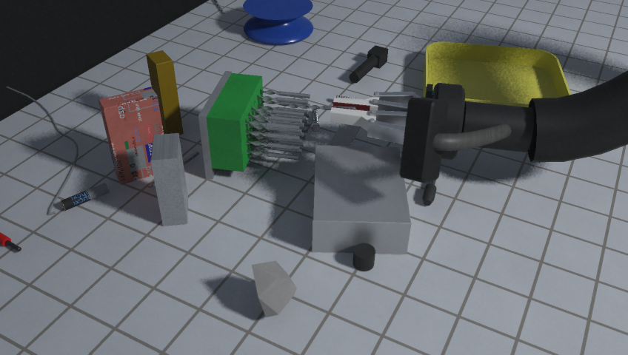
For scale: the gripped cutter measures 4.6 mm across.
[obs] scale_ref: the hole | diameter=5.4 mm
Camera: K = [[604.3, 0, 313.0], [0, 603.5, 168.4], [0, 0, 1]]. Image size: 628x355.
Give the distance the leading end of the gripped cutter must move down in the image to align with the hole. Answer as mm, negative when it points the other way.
+1.1
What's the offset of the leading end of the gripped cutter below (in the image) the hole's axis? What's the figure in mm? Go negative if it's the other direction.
-1.1
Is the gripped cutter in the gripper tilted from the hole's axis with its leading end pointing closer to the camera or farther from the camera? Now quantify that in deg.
14° farther
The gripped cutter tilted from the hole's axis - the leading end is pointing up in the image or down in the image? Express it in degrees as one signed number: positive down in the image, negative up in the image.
+3
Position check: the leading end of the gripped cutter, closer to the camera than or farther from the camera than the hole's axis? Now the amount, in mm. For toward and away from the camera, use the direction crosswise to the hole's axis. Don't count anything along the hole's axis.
Unclear from this view: probably between 5.0 mm closer and 13.0 mm farther. I'd look again from closer, or from another side.
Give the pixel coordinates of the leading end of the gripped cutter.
[289, 105]
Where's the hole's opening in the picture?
[254, 103]
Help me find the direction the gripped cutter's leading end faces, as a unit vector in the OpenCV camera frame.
[-0.93, -0.09, 0.37]
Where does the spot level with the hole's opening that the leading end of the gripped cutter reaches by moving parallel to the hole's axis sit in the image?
[255, 102]
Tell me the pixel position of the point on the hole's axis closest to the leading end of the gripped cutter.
[288, 106]
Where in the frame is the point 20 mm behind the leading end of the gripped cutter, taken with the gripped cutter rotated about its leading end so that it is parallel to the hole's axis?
[308, 107]
